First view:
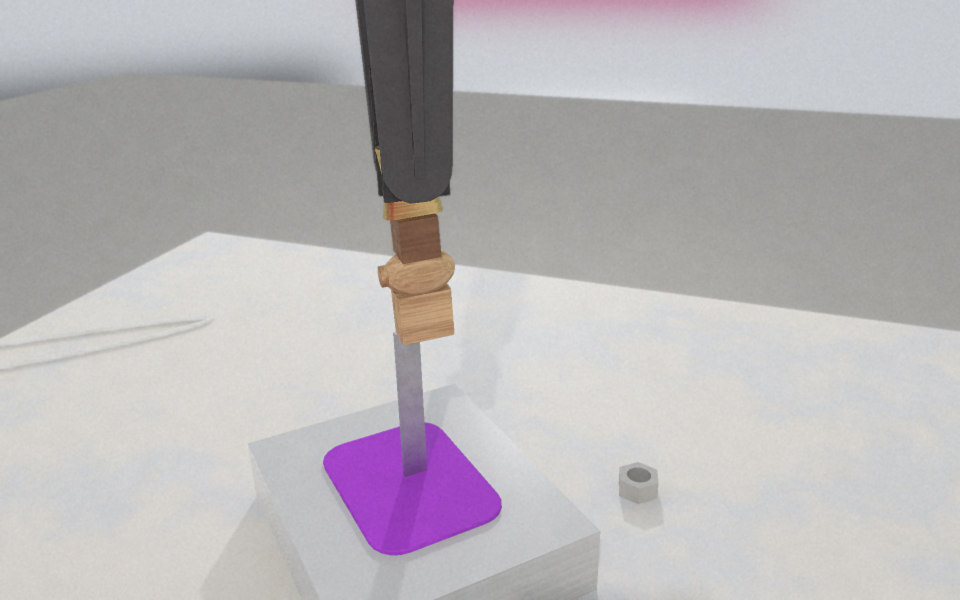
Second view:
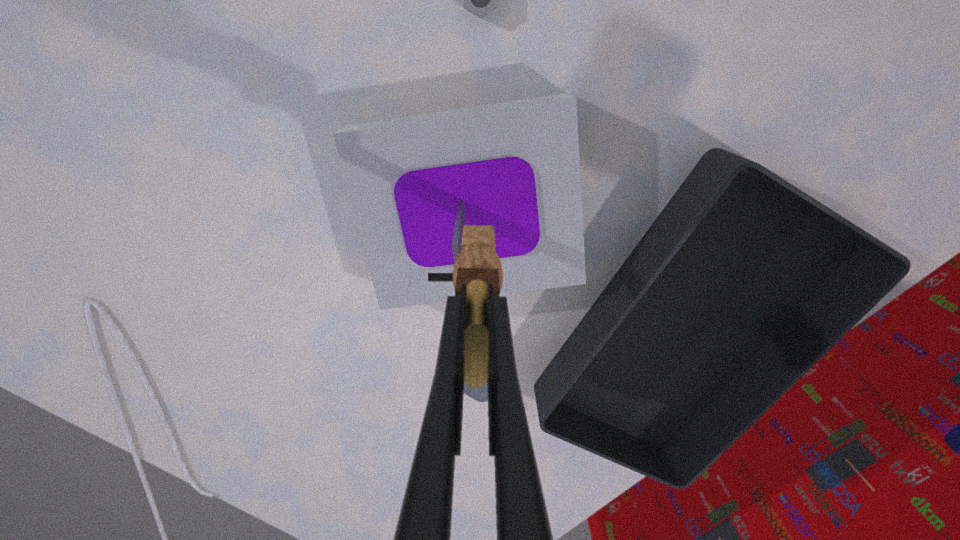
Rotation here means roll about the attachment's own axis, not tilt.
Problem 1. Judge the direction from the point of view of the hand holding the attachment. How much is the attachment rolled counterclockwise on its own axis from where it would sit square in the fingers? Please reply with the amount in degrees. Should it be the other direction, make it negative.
0.0
